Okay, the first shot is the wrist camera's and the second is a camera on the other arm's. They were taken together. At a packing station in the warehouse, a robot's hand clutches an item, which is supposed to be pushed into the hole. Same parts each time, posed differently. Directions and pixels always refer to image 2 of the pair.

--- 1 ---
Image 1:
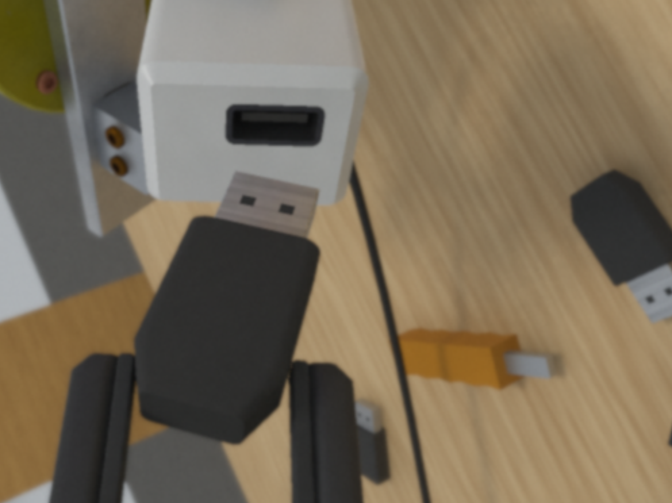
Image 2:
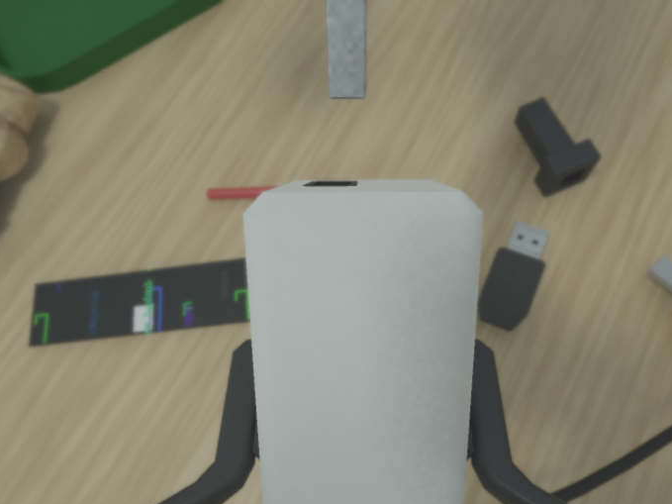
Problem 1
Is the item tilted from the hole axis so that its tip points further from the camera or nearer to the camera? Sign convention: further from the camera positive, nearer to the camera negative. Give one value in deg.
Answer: 15
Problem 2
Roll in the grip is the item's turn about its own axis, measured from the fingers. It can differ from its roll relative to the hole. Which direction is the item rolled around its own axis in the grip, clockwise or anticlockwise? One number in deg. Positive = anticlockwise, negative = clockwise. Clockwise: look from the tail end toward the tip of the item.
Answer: 0
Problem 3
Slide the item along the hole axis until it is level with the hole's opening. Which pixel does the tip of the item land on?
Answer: (350, 183)
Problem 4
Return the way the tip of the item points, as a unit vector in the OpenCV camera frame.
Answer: [0.01, 0.86, 0.51]

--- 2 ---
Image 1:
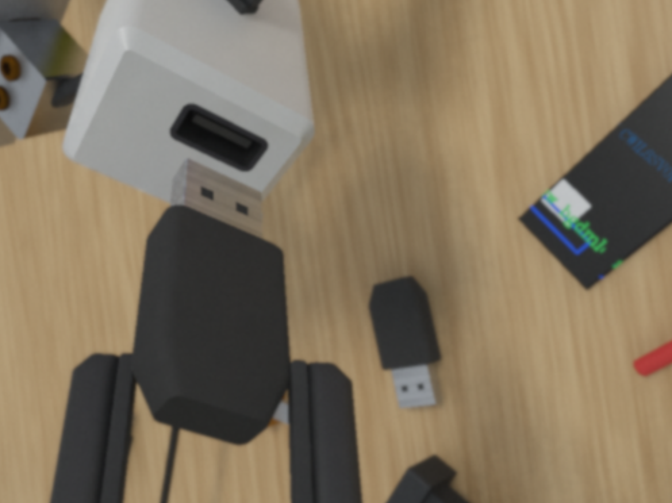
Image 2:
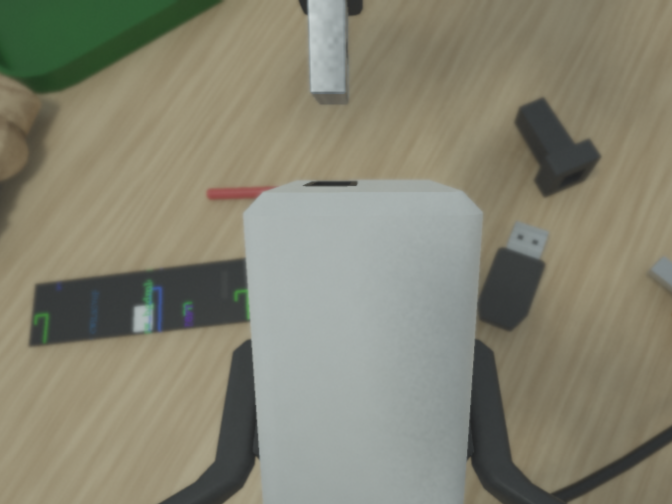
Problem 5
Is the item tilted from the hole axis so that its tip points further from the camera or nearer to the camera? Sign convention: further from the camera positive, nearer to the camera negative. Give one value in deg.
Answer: 0
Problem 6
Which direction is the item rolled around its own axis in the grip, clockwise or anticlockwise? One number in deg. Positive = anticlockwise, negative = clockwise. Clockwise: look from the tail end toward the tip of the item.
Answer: -27
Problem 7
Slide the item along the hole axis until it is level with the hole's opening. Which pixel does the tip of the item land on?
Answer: (332, 183)
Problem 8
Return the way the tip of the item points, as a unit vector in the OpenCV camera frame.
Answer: [0.00, 0.96, 0.27]

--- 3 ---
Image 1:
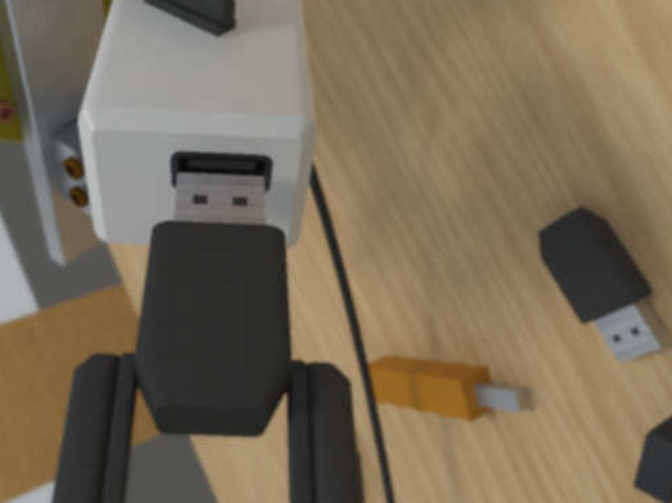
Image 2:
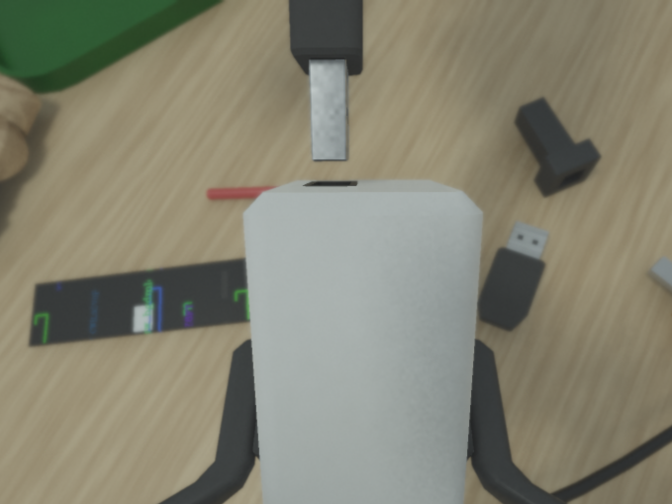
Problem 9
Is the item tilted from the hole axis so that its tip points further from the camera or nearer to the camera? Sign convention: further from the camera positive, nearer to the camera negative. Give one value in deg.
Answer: 0
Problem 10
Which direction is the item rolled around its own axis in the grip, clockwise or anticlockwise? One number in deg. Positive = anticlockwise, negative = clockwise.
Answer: 0
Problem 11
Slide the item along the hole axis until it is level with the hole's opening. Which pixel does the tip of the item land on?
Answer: (332, 183)
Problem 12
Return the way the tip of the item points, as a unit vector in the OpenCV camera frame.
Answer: [0.01, 0.96, 0.28]

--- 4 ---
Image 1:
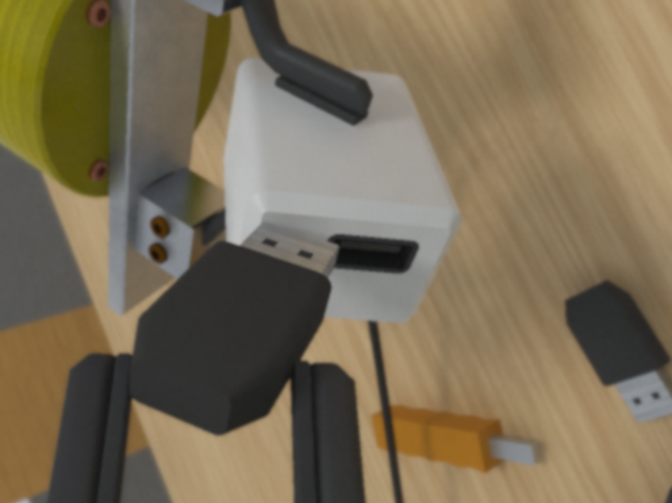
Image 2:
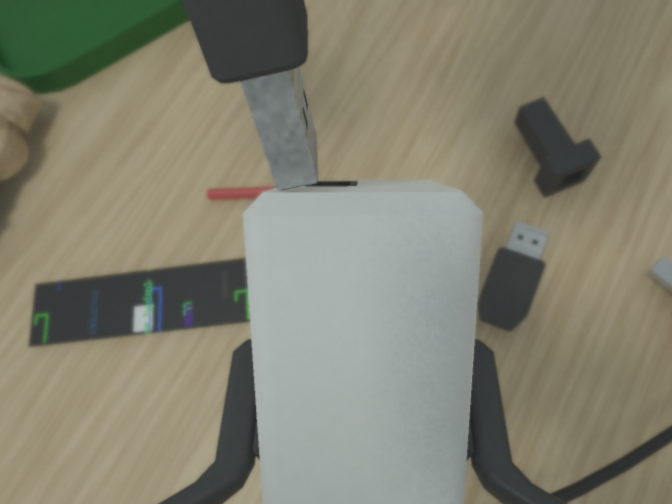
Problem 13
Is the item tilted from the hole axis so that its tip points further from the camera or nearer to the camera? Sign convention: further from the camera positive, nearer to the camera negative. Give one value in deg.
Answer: 26
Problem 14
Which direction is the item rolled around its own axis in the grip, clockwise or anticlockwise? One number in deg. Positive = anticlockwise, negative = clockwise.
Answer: -5
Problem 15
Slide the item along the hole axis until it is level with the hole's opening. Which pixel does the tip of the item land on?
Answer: (299, 189)
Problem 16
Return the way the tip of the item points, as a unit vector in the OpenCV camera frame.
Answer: [0.18, 0.72, 0.67]

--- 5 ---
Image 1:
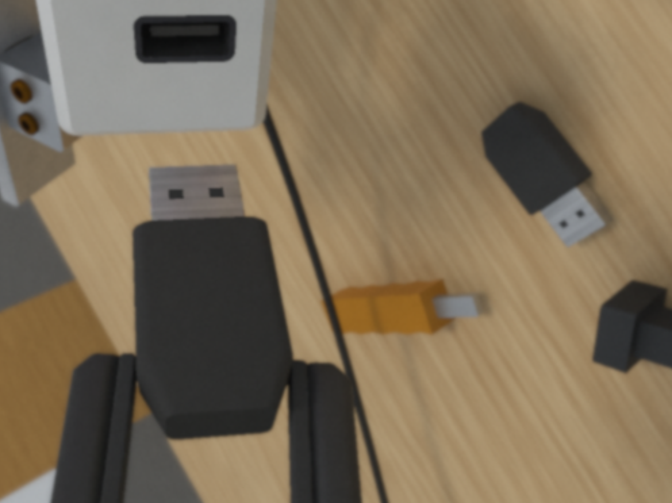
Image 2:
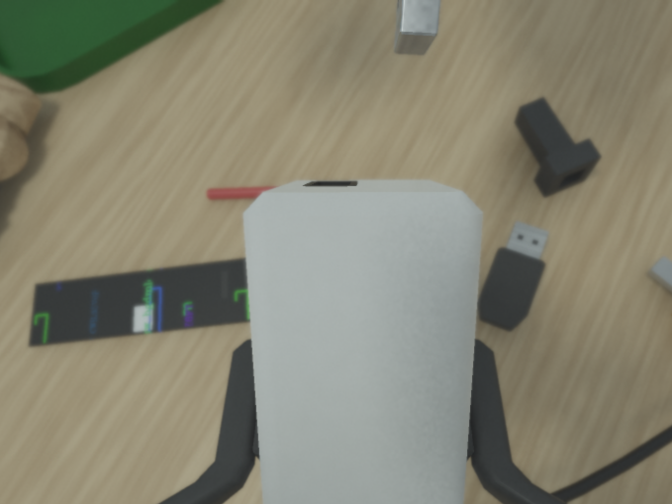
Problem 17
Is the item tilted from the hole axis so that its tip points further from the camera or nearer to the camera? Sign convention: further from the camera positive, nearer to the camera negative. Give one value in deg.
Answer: 0
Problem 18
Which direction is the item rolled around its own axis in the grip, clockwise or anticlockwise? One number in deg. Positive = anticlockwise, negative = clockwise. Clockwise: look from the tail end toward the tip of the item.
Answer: 0
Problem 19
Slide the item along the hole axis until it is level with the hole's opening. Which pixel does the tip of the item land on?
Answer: (410, 183)
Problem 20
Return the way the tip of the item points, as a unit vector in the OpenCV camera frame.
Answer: [-0.05, 0.96, 0.28]
